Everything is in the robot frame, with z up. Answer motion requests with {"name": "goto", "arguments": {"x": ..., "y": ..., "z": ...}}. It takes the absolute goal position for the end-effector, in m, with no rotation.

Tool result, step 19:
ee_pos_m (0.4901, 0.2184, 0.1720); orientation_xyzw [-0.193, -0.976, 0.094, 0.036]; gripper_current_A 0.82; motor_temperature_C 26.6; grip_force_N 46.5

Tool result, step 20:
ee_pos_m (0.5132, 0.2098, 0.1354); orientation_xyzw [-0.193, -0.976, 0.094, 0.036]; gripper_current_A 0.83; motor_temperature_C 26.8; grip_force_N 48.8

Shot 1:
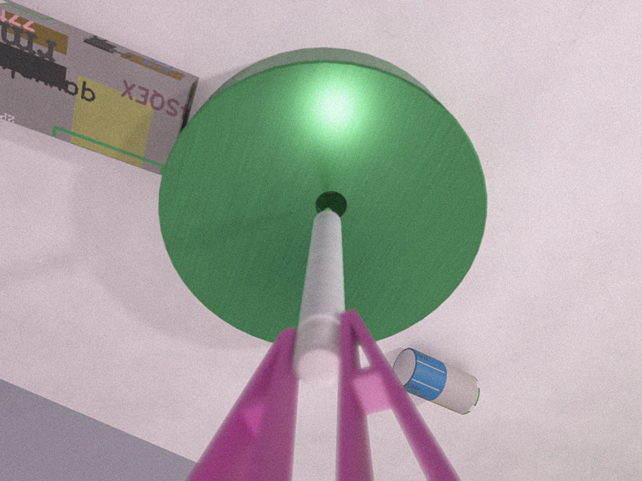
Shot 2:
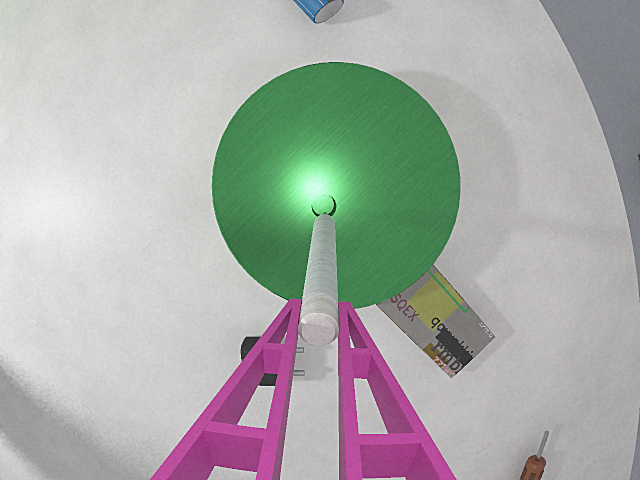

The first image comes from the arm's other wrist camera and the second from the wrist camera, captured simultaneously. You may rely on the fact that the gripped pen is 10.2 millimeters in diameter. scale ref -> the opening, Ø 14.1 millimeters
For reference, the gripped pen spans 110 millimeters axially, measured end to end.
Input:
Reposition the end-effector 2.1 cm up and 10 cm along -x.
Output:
{"name": "goto", "arguments": {"x": 0.4132, "y": 0.2098, "z": 0.1564}}
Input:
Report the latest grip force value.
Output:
48.8 N
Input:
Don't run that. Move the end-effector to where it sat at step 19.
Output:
{"name": "goto", "arguments": {"x": 0.4901, "y": 0.2184, "z": 0.1720}}
